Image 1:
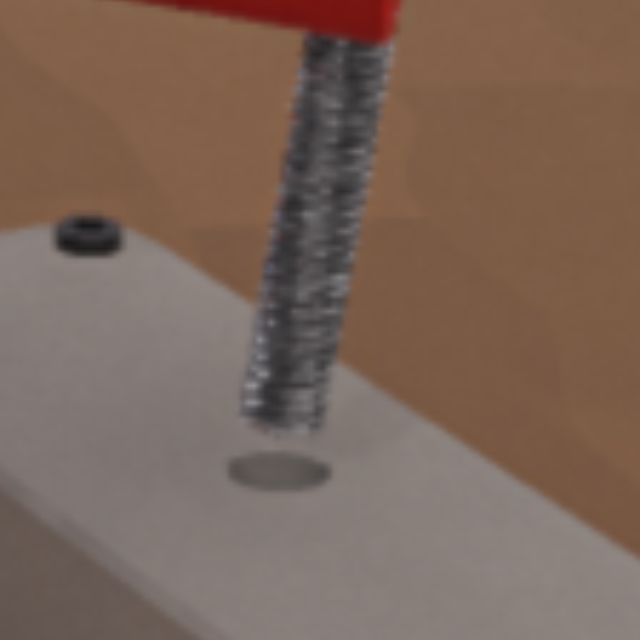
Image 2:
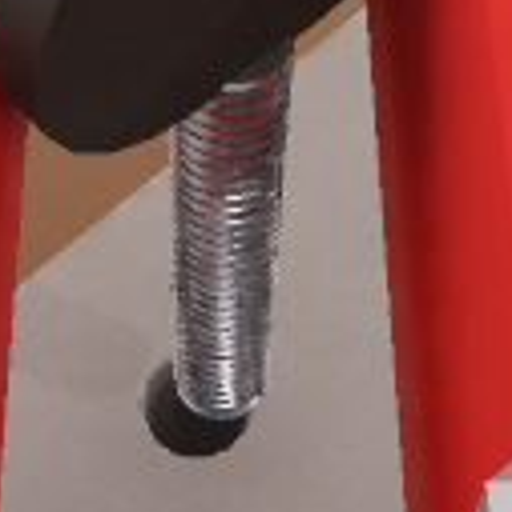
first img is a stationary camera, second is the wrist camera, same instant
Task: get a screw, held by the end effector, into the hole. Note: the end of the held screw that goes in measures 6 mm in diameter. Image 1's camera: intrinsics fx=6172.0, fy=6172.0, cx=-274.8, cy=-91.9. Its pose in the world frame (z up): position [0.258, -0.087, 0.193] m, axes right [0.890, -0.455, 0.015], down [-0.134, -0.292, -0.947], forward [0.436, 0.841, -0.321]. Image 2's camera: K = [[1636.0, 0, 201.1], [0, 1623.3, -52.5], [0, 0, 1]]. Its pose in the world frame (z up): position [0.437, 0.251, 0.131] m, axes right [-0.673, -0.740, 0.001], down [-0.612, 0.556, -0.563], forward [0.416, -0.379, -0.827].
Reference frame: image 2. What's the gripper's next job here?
Swing the screw's tail end 7° towards the camera, pivoting on its leading end. Move the screw 1 mm left. Then slide it straight in.

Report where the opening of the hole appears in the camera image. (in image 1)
[277, 469]

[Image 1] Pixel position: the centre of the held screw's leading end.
[280, 419]

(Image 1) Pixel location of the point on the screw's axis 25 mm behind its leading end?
[343, 69]

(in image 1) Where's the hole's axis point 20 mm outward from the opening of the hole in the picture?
[290, 186]

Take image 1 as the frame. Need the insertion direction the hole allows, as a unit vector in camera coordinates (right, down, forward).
[-0.01, 0.95, 0.32]

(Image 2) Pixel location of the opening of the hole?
[196, 403]

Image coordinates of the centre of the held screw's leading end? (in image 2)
[220, 376]

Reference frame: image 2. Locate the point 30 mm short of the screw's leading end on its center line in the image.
[228, 91]

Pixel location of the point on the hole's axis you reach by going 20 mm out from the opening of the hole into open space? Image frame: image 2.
[196, 281]

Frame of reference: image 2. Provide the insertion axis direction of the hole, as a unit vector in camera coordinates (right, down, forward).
[0.00, 0.56, 0.83]

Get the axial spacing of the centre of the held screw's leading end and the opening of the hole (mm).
4 mm

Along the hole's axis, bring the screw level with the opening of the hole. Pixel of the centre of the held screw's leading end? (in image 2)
[220, 399]

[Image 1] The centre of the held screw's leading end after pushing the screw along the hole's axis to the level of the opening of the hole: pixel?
[277, 478]

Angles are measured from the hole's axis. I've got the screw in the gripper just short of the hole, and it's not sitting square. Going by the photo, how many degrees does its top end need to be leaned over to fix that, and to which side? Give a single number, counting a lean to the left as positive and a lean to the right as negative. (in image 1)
7°

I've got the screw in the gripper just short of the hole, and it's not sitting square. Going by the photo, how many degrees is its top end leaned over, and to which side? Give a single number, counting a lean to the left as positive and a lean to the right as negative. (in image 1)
-7°
